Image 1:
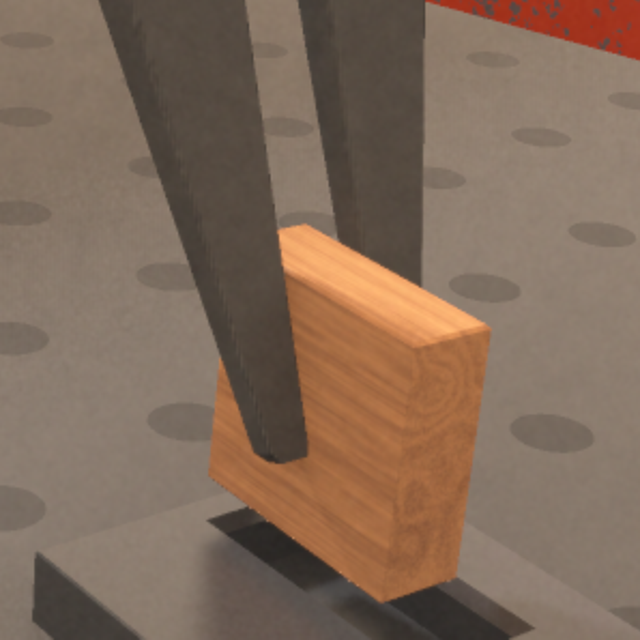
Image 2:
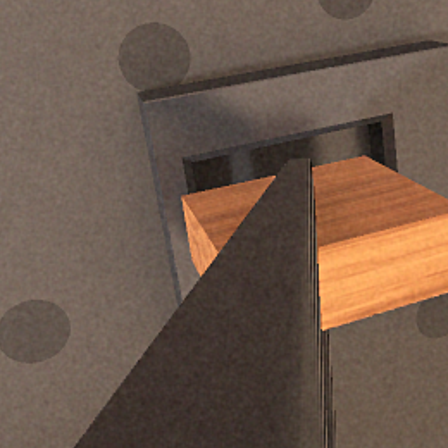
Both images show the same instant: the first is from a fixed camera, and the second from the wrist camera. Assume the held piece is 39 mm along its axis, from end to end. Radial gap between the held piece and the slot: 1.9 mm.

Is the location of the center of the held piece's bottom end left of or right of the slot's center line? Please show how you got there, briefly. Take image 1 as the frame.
Leading end at (327, 528), slot at (364, 572)
Gap along the axis ≈ 4.9 mm
Pushed straight in, it lands at (324, 557)
Its miss has a component of 41.3 px left
Scale that way ≈ 6.93 px/mm
Offset = 41.3 / 6.93 = 6.0 mm
Final answer: Left

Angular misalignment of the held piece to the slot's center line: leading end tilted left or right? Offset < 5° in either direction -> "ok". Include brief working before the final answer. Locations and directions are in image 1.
Leading end at (327, 528)
30 mm back along its center line: (349, 340)
If it were straight, that would be at (344, 339)
The difference has a component of 5.2 px right
At about 7.14 px/mm, that's 5.2 / 7.14 = 0.7 mm
Its rear end leans asin(0.7 / 30) = 1° that way, so its leading end points left
Final answer: ok

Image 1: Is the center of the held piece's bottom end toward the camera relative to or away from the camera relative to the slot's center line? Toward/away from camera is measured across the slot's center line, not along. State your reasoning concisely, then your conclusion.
Image 1: leading end at (327, 528), slot at (364, 572)
Image 2: leading end at (280, 205), slot at (298, 181)
Let g be the gap along the axis, d the offset away from image 1's camera, and s the offset to the right in image 1
s ≈ -6.0 mm
In image 1 it looks 5.6 mm out along the axis: 0.86 g + 0.5 d + 0.01 s = 5.6
In image 2 it looks 0.4 mm out along the axis: 0.43 g - 0.89 d - 0.12 s = 0.4
Solving: g = 5.0 mm, d = 2.8 mm
Final answer: Away

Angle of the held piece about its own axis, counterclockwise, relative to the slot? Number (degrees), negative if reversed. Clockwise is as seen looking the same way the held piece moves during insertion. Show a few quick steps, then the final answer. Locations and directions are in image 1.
Across its leading end, its midline runs from (292, 538) to (360, 518)
Matched to the slot, that would run from (293, 538) to (360, 517)
So it's rolled about 1° clockwise
Final answer: -1
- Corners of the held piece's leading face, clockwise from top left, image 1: (212, 479), (279, 461), (449, 580), (380, 603)
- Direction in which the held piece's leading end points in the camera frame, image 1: [-0.08, 0.94, 0.33]
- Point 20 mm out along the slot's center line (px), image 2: (333, 211)
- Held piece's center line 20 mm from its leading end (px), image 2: (315, 238)
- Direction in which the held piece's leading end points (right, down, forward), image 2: [-0.36, -0.20, 0.91]
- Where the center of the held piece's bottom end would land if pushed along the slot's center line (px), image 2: (273, 198)
